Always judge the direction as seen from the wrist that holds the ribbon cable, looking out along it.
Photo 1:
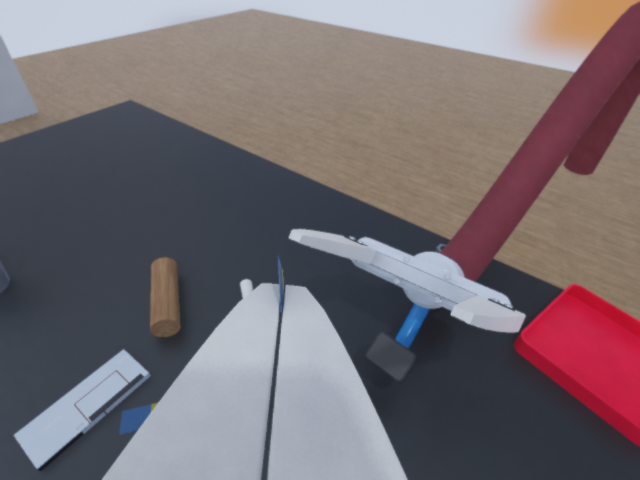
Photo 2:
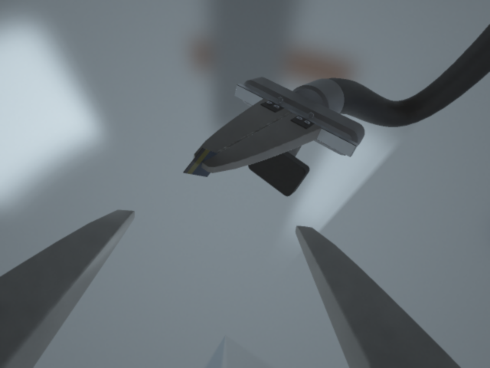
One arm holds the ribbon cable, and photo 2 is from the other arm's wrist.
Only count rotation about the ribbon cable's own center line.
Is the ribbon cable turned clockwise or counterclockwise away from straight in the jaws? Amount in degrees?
9 deg counterclockwise
